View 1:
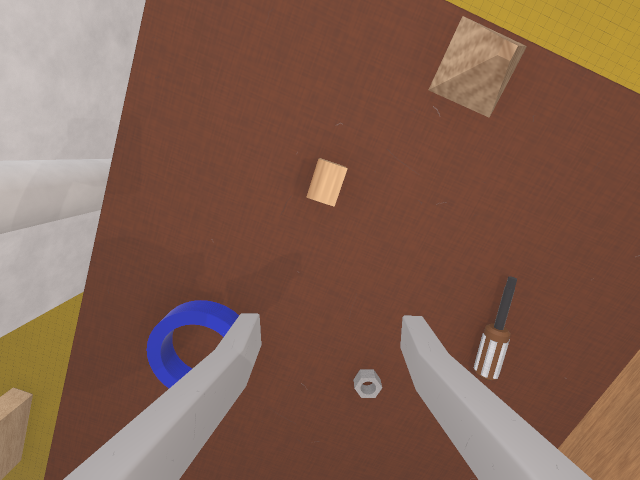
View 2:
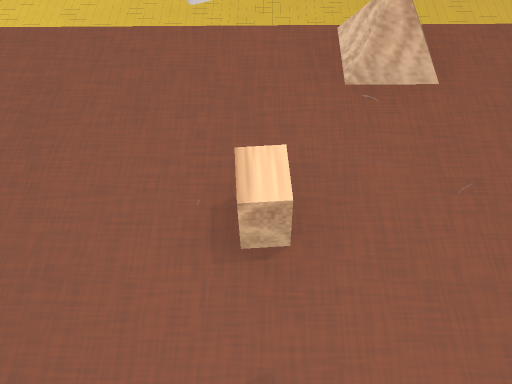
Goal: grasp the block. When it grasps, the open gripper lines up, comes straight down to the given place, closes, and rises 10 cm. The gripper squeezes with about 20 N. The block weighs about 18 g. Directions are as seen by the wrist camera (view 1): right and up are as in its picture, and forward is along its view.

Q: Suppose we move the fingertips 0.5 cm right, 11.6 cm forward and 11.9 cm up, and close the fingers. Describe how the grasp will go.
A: The fingers miss it, and close on air.

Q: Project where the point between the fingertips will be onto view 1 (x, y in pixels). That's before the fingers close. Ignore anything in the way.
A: [331, 143]

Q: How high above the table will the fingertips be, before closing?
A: 2.5 cm

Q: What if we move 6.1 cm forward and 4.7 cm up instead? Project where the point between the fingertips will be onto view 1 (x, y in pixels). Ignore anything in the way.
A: [326, 230]

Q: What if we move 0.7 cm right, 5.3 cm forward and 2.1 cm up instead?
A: [338, 271]

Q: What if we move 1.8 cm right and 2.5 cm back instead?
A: [383, 352]

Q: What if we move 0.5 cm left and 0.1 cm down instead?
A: [319, 334]

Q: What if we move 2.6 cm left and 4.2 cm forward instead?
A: [282, 310]

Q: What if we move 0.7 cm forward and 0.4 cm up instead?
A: [329, 318]

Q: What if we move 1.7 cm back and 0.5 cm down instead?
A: [332, 356]
